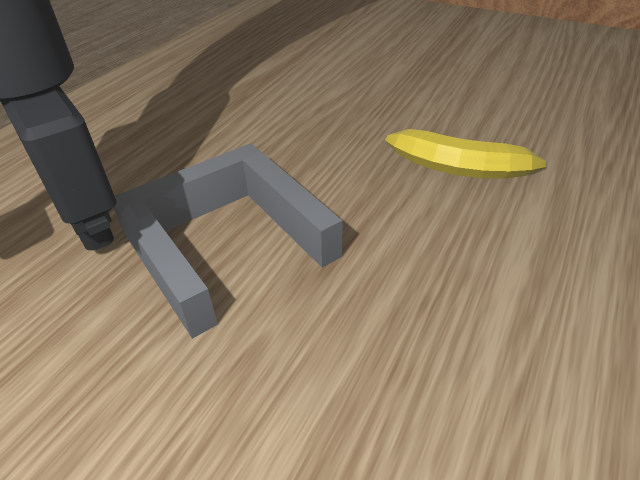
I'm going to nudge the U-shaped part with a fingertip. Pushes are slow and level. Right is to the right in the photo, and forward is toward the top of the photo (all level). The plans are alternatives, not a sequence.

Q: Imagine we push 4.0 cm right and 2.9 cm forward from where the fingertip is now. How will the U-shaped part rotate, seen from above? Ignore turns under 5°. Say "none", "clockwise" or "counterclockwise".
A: clockwise

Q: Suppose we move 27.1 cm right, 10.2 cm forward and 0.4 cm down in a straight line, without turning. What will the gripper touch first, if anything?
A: The U-shaped part

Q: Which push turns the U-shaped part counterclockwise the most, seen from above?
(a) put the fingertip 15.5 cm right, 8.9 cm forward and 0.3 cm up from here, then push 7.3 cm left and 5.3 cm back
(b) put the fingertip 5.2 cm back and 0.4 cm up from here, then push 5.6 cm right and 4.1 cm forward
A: (a)

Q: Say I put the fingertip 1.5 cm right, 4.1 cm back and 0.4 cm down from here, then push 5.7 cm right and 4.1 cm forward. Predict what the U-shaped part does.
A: It slides along with almost no turn.

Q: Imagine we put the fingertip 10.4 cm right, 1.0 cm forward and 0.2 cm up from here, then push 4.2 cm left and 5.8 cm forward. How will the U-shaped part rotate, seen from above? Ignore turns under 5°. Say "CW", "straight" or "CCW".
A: CCW

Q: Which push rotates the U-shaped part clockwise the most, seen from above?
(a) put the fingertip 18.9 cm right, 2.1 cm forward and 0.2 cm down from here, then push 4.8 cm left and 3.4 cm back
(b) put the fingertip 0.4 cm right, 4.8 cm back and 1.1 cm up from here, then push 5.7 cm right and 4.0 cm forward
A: (a)

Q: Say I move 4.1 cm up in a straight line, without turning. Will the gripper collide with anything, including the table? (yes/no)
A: no
